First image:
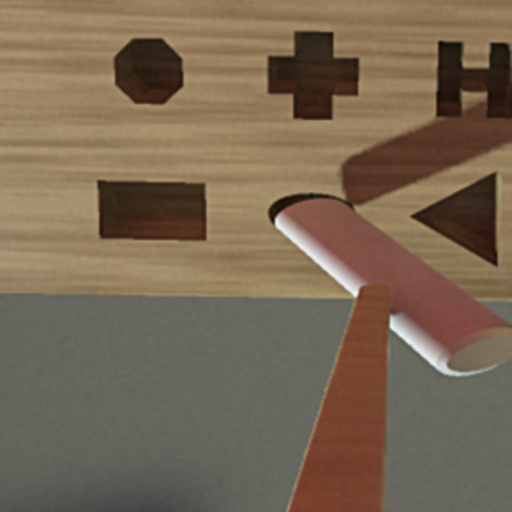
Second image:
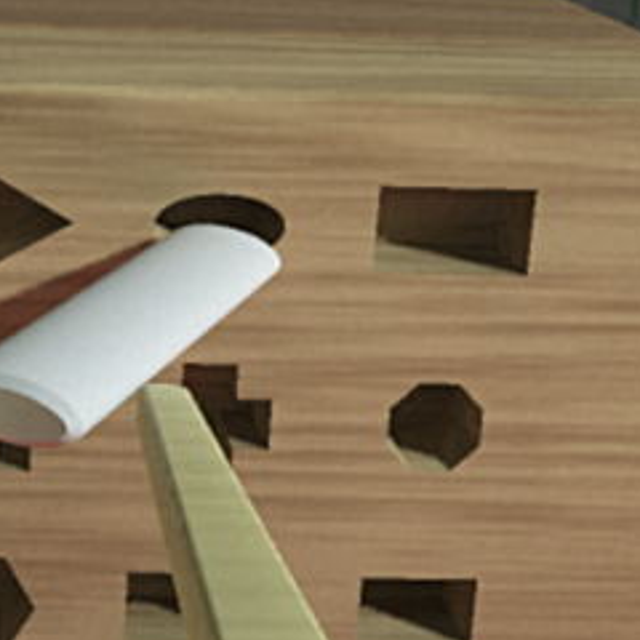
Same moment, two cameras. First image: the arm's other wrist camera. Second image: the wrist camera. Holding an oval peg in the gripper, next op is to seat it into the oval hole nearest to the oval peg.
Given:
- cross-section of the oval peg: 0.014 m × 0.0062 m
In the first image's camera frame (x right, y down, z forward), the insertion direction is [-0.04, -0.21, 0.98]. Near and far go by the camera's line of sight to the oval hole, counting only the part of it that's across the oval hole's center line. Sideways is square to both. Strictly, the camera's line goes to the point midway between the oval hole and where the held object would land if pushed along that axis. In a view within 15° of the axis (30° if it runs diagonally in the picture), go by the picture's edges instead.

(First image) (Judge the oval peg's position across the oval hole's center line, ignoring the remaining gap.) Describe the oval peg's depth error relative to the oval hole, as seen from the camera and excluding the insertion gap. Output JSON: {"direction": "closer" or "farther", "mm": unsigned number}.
{"direction": "closer", "mm": 2}
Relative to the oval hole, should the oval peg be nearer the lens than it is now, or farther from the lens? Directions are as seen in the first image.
Farther
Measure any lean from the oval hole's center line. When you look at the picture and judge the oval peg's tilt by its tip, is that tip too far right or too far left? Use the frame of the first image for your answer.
The tip is too far left.
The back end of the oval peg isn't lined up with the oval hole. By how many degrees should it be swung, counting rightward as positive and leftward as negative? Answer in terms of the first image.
-29.3°
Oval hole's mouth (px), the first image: (312, 214)
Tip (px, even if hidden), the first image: (310, 214)
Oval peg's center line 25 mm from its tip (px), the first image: (377, 268)
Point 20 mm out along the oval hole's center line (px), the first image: (301, 257)
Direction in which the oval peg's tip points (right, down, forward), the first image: [-0.53, -0.22, 0.82]
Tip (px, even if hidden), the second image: (225, 250)
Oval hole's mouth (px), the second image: (220, 226)
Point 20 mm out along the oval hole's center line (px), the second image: (250, 285)
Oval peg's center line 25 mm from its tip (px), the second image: (141, 312)
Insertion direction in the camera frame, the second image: [-0.04, -0.21, 0.98]
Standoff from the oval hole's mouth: 4 mm
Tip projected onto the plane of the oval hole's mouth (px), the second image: (219, 238)
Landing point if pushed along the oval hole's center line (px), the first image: (312, 205)
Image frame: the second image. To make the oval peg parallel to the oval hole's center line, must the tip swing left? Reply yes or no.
Yes
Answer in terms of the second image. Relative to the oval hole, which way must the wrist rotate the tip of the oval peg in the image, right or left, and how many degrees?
Left, 24.8 degrees
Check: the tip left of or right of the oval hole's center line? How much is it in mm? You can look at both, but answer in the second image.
1 mm left
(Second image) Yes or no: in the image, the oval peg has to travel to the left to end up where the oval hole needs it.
No
